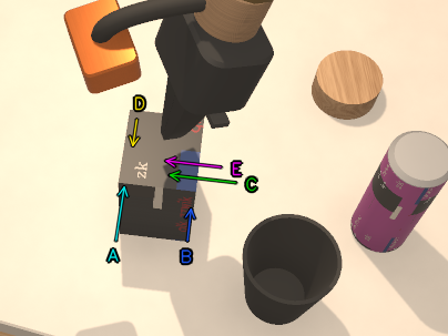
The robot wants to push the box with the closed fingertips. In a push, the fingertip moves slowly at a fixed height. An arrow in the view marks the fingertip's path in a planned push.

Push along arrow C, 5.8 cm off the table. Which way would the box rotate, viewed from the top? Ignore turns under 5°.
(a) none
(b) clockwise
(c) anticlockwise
a
